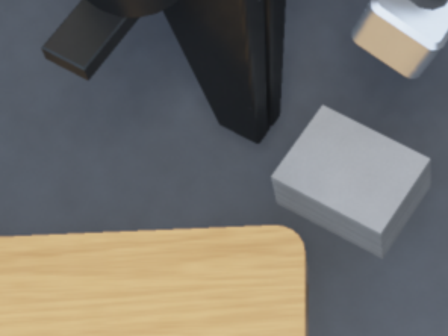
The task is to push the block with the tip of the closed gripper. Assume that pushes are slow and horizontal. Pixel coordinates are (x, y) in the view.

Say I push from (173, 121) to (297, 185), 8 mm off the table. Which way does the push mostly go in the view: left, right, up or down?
right

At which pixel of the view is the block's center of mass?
(352, 181)

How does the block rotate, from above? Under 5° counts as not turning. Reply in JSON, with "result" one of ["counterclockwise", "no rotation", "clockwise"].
{"result": "counterclockwise"}
